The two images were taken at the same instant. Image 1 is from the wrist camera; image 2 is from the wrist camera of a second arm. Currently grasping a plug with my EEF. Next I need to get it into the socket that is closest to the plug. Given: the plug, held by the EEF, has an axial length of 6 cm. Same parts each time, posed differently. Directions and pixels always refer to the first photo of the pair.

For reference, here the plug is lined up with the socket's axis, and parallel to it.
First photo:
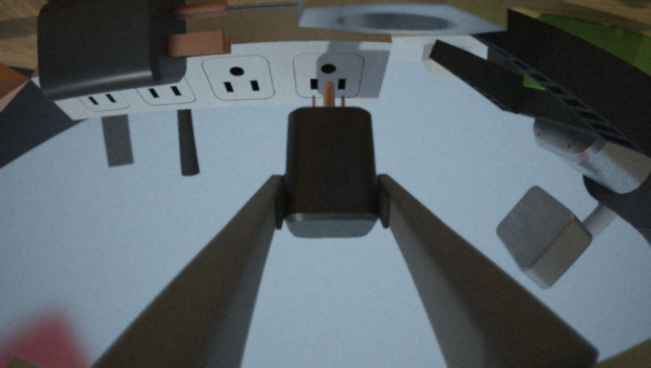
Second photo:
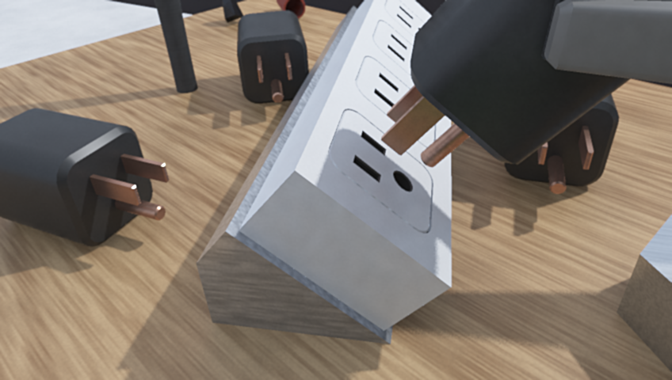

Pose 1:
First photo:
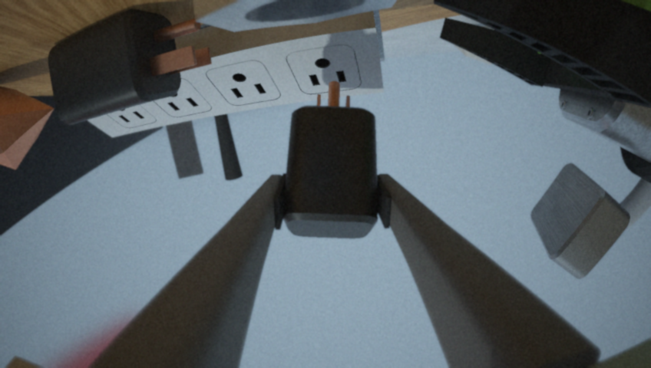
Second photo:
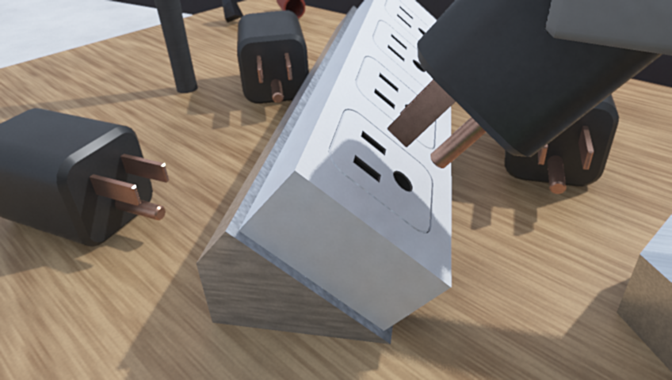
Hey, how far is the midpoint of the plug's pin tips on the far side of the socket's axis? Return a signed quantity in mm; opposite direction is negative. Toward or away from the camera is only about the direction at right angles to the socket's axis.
-0.8
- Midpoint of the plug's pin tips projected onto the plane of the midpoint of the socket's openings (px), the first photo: [333, 70]

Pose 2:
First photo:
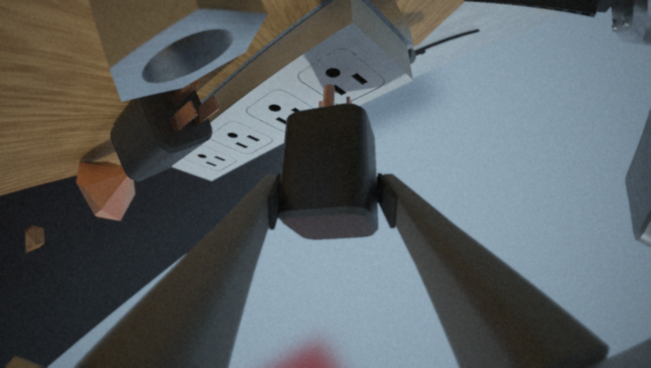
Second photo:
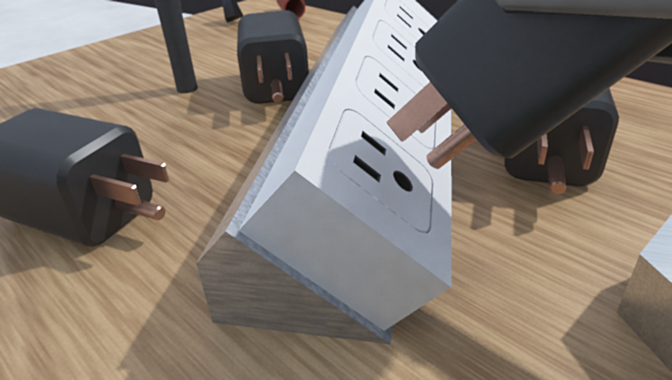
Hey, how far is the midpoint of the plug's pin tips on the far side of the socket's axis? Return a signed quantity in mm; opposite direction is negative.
0.5
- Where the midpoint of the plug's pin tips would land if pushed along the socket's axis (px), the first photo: [332, 80]
